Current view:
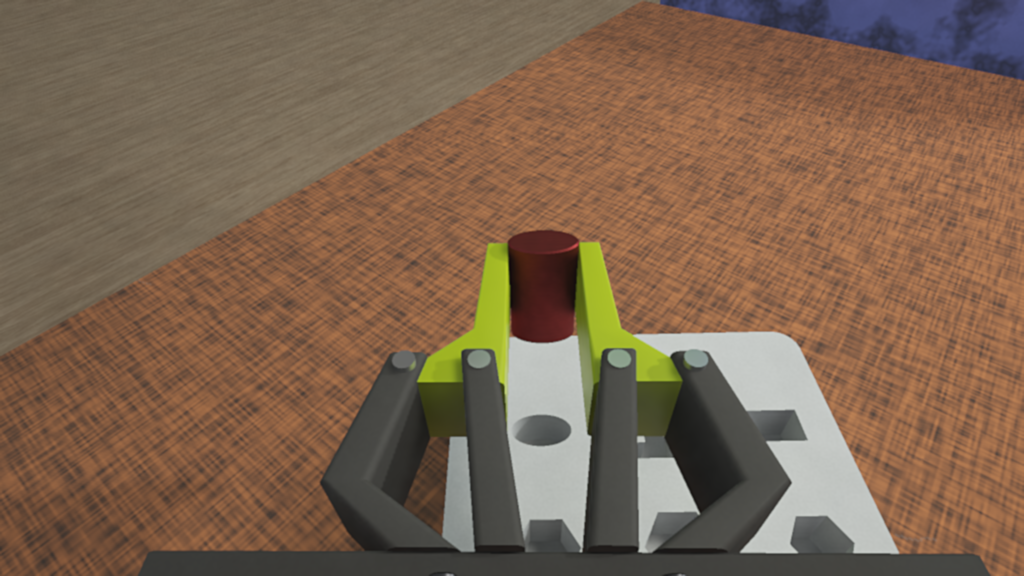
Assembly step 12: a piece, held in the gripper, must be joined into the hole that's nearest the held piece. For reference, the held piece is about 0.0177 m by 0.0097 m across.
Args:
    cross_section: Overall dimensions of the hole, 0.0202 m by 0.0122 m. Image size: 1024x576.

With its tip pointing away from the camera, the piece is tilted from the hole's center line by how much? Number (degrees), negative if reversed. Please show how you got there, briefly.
Tip at (542,331)
30 mm back along its center line: (543,247)
If it were straight, that would be at (544,250)
The difference has a component of 3.5 px away from the camera
At about 2.62 px/mm, that's 3.5 / 2.62 = 1.3 mm
Its back end leans asin(1.3 / 30) = 2° that way, so its tip points towards the camera
=> -2
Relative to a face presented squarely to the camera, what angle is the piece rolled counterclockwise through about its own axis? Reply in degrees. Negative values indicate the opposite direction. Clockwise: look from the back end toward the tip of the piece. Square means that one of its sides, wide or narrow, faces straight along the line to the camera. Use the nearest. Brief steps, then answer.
Across its tip, its midline runs from (511,332) to (573,331)
Square to the camera, that would run from (511,331) to (573,332)
So it's rolled about 2° counterclockwise
=> 2
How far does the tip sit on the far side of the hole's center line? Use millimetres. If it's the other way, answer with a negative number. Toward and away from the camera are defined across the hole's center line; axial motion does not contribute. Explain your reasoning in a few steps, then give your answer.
Tip at (542,331), hole at (541,430)
Gap along the axis ≈ 45.2 mm
Pushed straight in, it lands at (540,420)
Its miss has a component of 9.3 px away from the camera
Scale that way ≈ 2.59 px/mm
Offset = 9.3 / 2.59 = 3.6 mm
=> 3.6
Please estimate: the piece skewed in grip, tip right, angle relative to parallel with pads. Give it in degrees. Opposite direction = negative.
0
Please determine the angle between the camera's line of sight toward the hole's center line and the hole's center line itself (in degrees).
32 degrees
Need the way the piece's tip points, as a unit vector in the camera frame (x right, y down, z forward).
[0.03, 0.75, 0.66]
